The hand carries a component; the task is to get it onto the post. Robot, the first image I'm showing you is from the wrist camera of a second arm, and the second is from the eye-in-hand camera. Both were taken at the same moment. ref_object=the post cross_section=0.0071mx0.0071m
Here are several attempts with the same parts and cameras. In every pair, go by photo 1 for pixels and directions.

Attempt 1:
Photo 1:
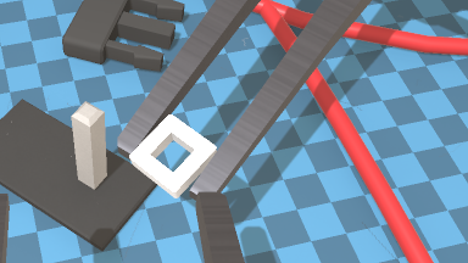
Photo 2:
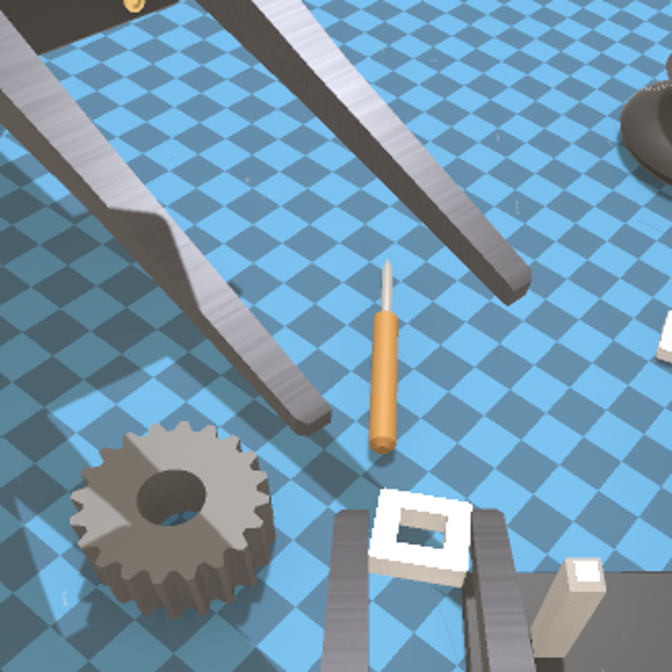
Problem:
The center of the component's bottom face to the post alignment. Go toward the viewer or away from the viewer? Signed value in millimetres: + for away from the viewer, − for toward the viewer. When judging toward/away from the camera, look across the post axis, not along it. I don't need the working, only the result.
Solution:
20.8
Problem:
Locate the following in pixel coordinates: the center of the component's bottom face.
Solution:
(174, 159)

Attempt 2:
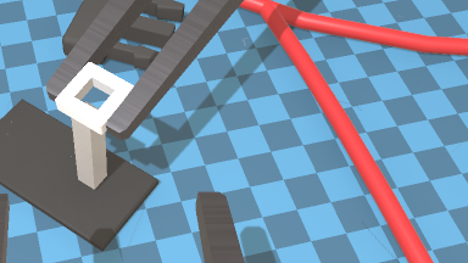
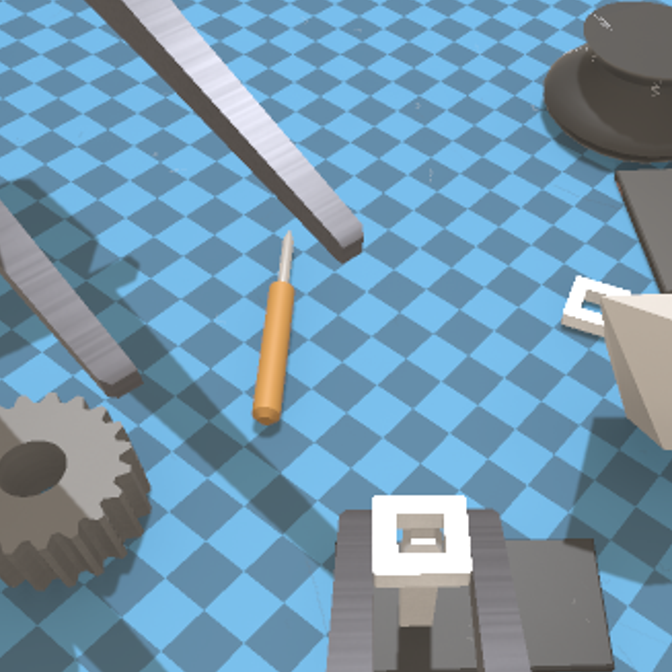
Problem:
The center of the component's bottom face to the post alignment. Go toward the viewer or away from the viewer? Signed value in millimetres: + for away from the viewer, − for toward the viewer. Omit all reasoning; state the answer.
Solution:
-2.2
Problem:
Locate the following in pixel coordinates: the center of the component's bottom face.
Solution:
(96, 102)

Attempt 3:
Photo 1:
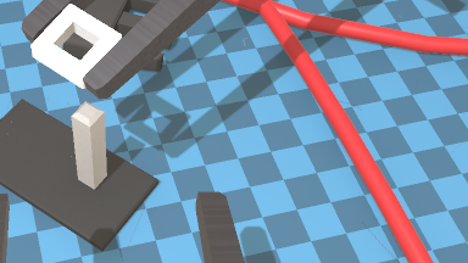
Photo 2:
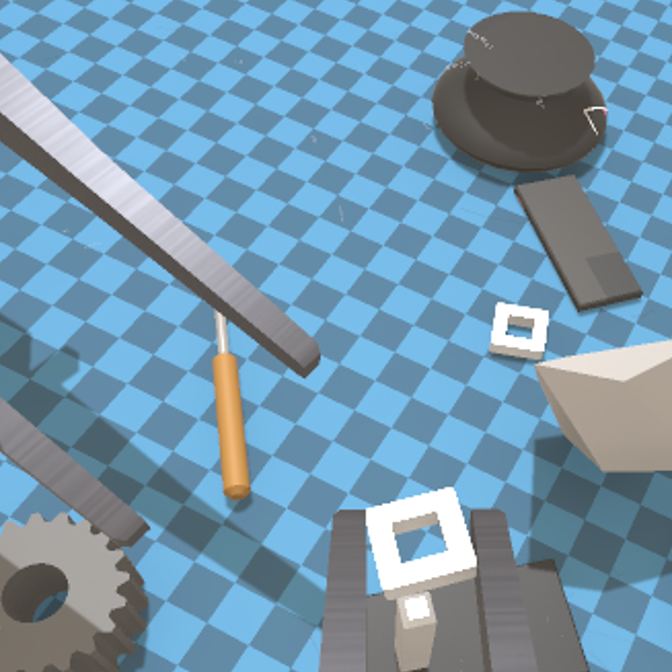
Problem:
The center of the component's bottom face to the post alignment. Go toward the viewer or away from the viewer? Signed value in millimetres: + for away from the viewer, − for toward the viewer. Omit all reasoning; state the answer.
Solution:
1.3
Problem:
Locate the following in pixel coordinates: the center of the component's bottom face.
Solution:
(77, 51)

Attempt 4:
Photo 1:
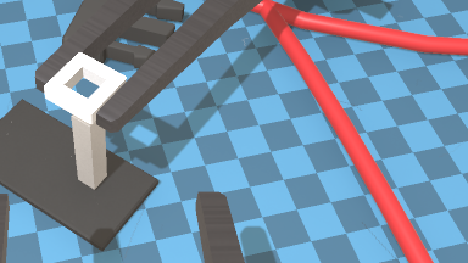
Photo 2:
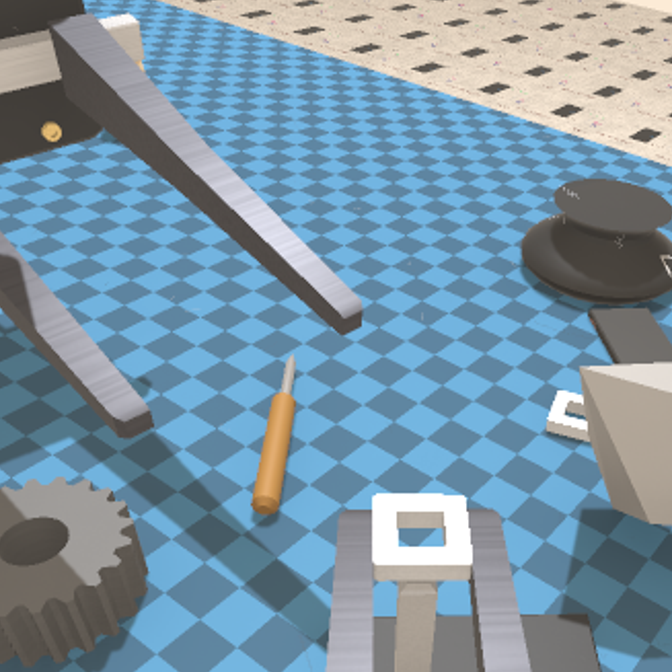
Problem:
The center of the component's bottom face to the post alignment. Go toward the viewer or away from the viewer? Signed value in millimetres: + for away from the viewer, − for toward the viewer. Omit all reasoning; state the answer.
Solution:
0.1
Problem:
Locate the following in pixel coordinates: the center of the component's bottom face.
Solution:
(86, 93)

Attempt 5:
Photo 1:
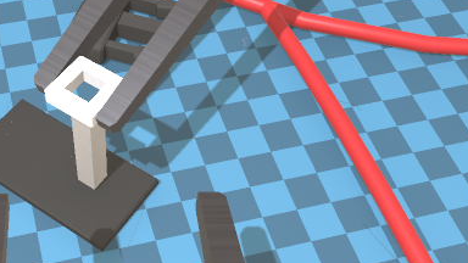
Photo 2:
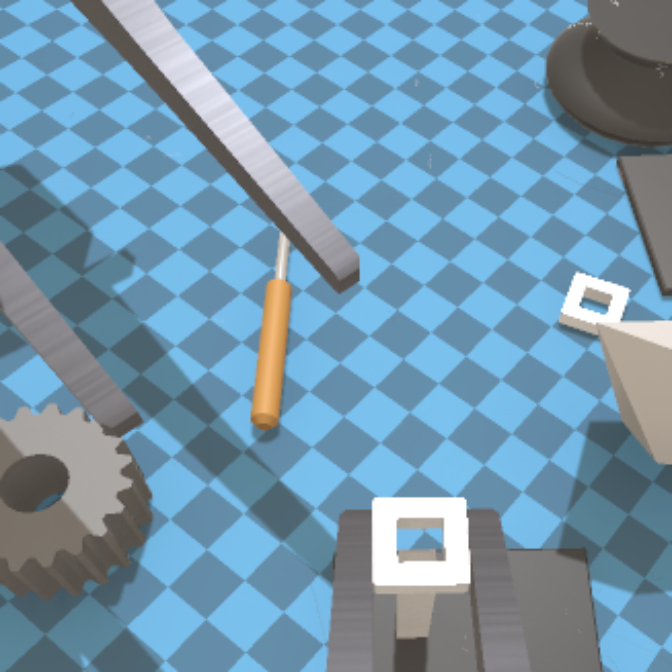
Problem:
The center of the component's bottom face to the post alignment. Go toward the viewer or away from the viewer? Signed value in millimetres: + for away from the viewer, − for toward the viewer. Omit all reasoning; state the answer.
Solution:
0.0
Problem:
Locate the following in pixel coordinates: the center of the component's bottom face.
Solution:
(86, 96)
